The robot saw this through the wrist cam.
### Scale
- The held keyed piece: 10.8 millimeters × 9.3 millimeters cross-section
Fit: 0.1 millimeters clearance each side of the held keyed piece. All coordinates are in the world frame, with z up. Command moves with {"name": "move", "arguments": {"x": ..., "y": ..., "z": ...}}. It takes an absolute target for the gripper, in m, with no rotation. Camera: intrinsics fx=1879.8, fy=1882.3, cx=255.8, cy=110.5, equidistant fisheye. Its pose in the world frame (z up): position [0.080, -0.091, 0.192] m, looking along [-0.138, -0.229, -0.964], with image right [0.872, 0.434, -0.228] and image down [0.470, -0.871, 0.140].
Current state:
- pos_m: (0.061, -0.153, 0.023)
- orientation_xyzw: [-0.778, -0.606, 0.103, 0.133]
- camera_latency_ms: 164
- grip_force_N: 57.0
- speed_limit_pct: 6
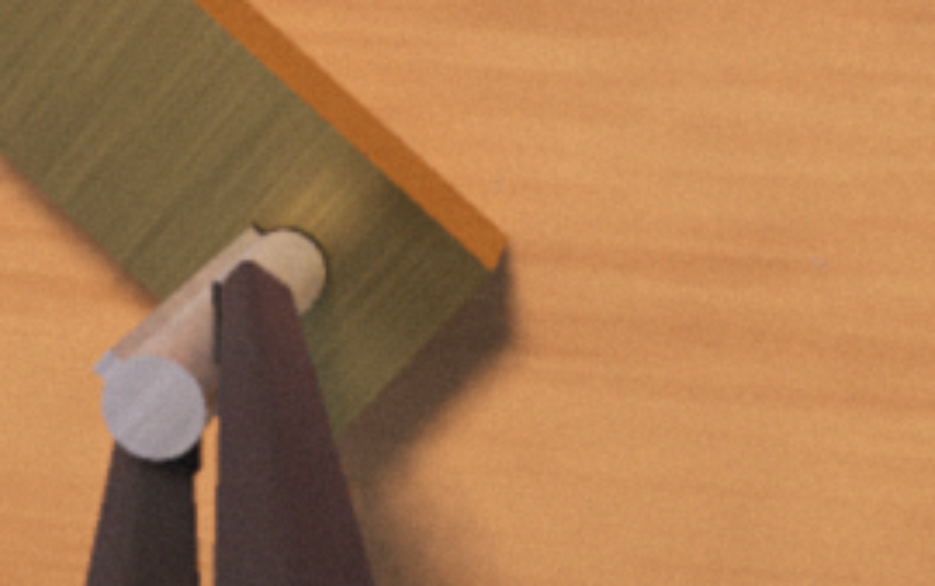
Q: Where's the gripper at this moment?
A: (0.061, -0.153, 0.023)
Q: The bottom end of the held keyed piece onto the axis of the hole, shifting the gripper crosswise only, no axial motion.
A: {"name": "move", "arguments": {"x": 0.061, "y": -0.153, "z": 0.023}}
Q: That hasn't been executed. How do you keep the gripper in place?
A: {"name": "move", "arguments": {"x": 0.061, "y": -0.153, "z": 0.023}}
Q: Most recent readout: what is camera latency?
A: 164 ms
